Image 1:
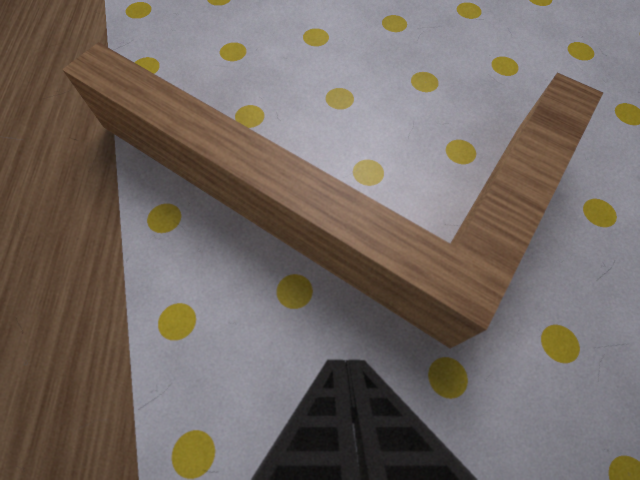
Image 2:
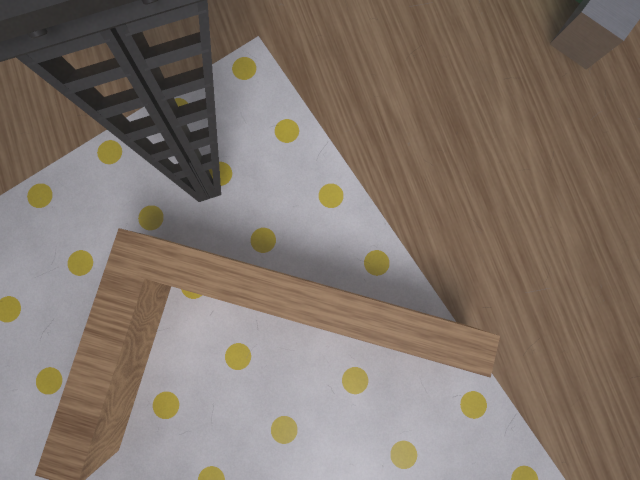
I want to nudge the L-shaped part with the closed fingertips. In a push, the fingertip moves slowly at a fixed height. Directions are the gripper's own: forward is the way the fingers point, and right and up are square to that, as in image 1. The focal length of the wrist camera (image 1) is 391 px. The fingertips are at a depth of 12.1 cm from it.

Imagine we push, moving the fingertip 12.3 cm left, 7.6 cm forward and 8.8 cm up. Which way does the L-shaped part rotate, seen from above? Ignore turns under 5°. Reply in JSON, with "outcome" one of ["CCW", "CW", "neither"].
{"outcome": "neither"}

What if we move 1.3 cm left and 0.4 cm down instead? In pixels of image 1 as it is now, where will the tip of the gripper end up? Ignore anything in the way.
(302, 377)

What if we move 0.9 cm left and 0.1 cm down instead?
(316, 369)
